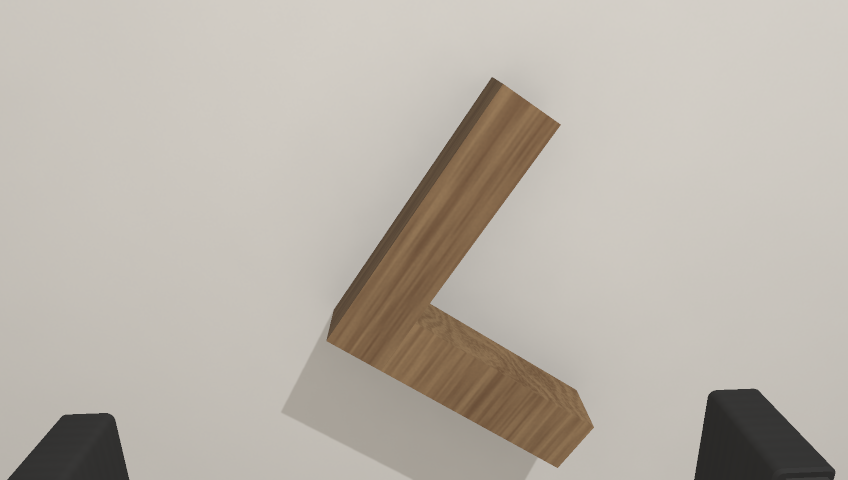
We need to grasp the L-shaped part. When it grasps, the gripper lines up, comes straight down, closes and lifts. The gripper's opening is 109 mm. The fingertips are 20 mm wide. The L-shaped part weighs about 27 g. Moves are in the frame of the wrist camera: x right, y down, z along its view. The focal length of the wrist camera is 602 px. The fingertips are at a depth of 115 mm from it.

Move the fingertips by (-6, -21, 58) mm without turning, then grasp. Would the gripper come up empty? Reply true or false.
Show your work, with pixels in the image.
Open fingertips: (205, 314) and (586, 301)
Their height above the table: 6 mm
Way in: clear.
The fingers overlap it by 12 mm from their tips.
Width at the pads: 36 mm
Once gripped, the pads press on it about 20° from head-on.
Weight: about 27 g
Center of mass: (458, 298), 19 mm horizontally from the middle of where it's gripped
The pads can hold that.
Answer: false
